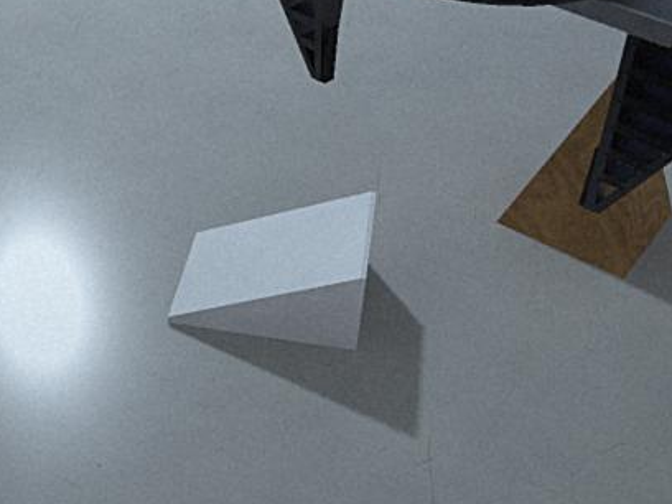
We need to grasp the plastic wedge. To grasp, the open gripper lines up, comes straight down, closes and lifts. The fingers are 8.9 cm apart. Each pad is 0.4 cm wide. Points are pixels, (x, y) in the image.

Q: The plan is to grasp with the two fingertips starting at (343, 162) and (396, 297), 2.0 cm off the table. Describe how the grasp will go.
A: A finger catches its edge, and pushes it aside.
